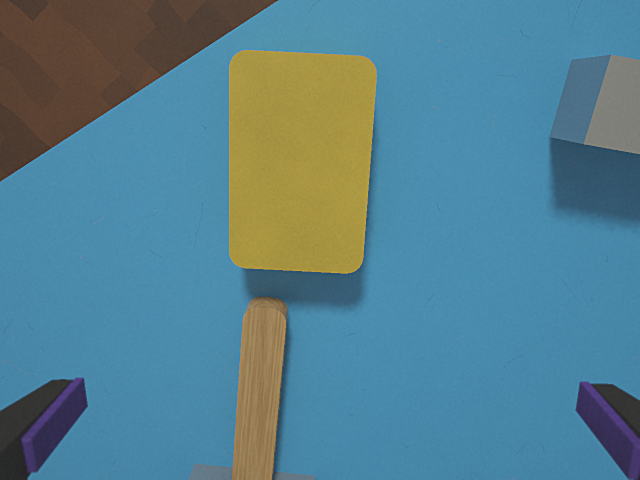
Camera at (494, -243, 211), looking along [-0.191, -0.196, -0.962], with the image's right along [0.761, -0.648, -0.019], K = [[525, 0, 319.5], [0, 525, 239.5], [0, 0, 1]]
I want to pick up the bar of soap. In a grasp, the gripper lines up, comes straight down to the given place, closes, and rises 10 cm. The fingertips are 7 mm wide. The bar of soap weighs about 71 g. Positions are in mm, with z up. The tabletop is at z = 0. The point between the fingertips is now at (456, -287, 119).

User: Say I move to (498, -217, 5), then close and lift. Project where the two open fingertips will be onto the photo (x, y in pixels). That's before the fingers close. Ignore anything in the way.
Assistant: (161, 27) and (426, 25)

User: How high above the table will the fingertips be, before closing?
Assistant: 5 mm

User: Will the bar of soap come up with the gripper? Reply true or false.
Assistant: false
